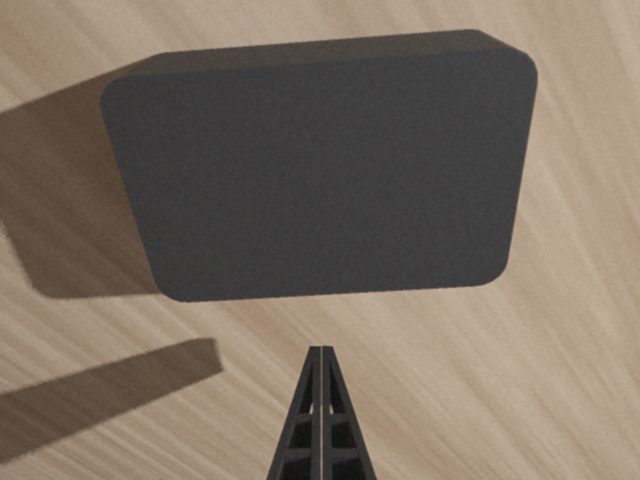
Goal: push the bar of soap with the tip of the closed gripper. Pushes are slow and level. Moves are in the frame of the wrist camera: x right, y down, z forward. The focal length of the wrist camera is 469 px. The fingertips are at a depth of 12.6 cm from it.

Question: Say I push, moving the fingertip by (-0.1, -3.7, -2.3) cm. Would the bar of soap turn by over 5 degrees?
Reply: No
